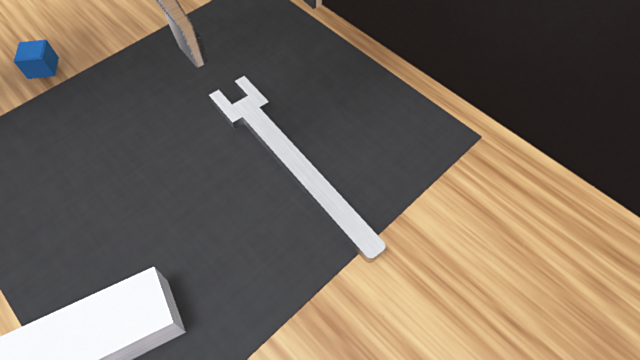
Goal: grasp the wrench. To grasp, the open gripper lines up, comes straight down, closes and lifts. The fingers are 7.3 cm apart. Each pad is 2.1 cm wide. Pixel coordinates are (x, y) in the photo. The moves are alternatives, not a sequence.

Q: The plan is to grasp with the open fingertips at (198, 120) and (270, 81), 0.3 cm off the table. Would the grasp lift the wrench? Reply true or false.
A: true

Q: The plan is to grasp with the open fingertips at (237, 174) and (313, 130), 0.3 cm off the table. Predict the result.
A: It's held firmly, and lifts cleanly.

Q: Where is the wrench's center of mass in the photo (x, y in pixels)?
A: (287, 155)

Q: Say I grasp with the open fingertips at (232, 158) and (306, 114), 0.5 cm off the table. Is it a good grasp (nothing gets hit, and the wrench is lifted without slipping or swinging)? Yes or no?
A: Yes

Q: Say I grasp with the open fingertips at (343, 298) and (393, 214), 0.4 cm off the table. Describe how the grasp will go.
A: It swings in the fingers, since they grip too far from its center of mass.

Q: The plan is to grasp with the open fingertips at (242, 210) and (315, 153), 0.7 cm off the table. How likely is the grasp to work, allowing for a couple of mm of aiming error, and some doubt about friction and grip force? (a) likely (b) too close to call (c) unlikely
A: b

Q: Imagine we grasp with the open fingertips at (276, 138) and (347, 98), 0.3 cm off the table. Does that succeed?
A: No

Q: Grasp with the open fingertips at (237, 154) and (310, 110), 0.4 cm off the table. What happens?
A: It's held firmly, and lifts cleanly.

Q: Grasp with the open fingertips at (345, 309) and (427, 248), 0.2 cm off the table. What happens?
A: The fingers miss it, and close on air.

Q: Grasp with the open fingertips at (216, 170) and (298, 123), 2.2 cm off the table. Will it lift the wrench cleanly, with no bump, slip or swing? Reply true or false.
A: false

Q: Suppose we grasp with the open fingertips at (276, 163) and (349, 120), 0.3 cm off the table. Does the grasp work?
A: Yes

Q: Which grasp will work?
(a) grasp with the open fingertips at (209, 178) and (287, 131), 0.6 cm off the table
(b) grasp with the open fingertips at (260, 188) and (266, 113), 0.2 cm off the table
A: (a)
